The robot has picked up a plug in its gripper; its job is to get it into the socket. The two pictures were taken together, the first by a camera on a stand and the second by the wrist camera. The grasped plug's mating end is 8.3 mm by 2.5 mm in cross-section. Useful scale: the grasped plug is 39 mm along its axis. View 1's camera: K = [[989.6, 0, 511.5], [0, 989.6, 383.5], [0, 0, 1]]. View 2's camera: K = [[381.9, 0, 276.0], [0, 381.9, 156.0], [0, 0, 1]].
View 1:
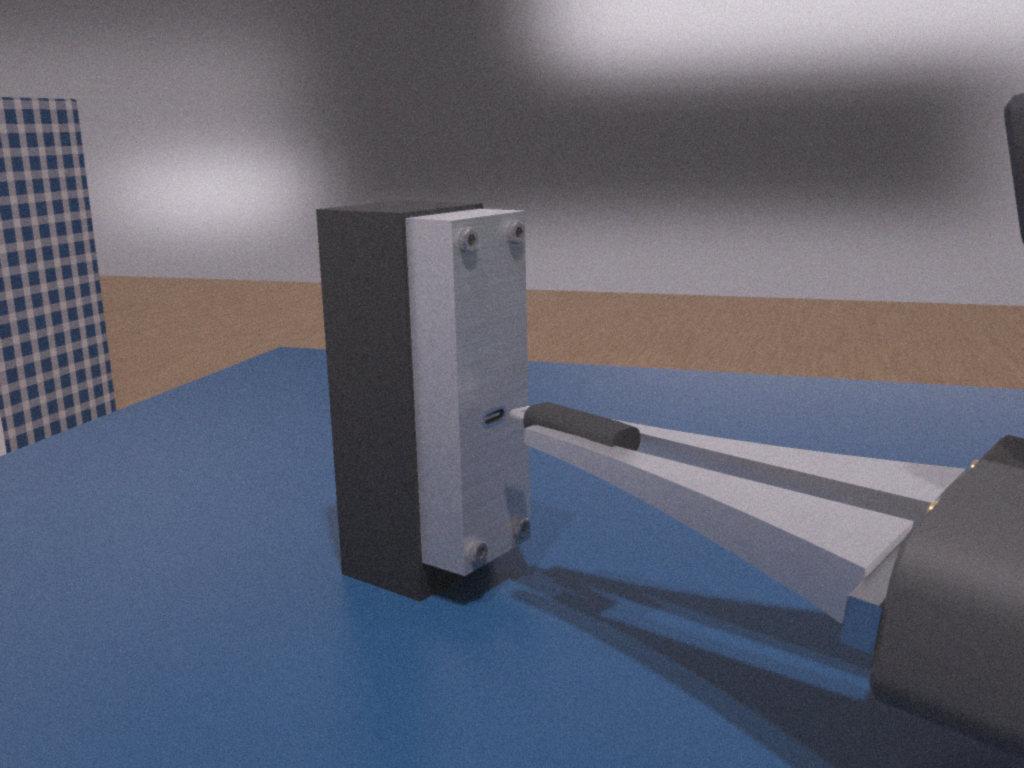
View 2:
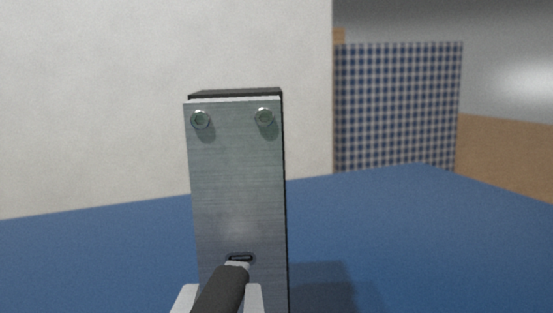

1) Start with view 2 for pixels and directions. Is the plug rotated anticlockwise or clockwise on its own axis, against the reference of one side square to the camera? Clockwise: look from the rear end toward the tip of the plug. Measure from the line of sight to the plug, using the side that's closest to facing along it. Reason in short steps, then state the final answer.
Across its tip, its midline runs from x=225, y=263 to x=249, y=265
Square to the camera, that would run from x=226, y=258 to x=248, y=269
So it's rolled about 25° anticlockwise
=> anticlockwise
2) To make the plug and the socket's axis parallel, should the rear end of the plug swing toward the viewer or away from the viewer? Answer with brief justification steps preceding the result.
Tip at x=237, y=264
20 mm back along its center line: x=219, y=300
If it were straight, that would be at x=232, y=300
The difference has a component of 2.6 px away from the viewer
At about 3.14 px/mm, that's 2.6 / 3.14 = 0.8 mm
Its rear end leans asin(0.8 / 20) = 2° that way, so its tip points toward the viewer
=> toward
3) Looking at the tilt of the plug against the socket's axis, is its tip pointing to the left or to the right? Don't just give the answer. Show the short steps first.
Tip at x=237, y=264
20 mm back along its center line: x=219, y=300
If it were straight, that would be at x=232, y=300
The difference has a component of 12.5 px to the left
At about 3.54 px/mm, that's 12.5 / 3.54 = 3.5 mm
Its rear end leans asin(3.5 / 20) = 10° that way, so its tip points to the right
=> right
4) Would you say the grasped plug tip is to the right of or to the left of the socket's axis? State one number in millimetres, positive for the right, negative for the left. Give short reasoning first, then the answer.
Tip at x=237, y=264, socket at x=240, y=258
Gap along the axis ≈ 9.1 mm
Pushed straight in, it lands at x=239, y=251
Its miss has a component of 2.1 px to the left
Scale that way ≈ 2.8 px/mm
Offset = 2.1 / 2.8 = 0.8 mm
=> -0.8
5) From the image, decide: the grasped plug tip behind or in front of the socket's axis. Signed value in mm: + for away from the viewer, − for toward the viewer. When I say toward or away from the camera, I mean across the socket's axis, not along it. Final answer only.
-2.8
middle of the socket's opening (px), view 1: x=494, y=416
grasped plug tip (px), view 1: x=519, y=411
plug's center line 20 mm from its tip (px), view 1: x=572, y=427
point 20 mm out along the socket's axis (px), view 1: x=553, y=427
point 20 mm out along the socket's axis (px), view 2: x=236, y=290
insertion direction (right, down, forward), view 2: [-0.03, -0.23, 0.97]
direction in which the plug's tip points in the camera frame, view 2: [0.16, -0.24, 0.96]
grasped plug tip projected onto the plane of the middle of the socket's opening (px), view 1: x=493, y=406
